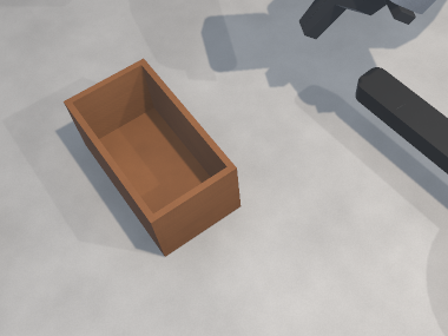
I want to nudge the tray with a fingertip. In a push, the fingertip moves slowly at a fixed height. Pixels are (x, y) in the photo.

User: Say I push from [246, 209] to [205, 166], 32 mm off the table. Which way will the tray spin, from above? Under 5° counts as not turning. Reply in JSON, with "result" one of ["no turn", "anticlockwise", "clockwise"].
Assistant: {"result": "anticlockwise"}
